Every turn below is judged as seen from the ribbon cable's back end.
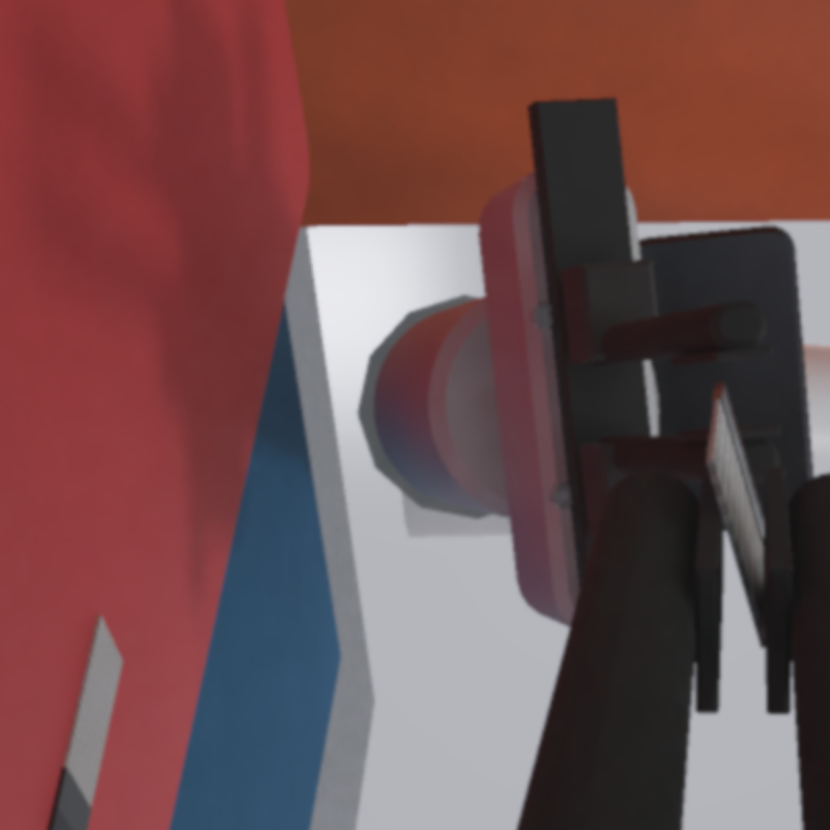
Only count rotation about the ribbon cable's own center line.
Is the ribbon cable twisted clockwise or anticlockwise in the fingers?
Anticlockwise
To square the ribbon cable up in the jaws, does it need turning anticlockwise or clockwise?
Clockwise
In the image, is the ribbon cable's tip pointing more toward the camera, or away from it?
Away
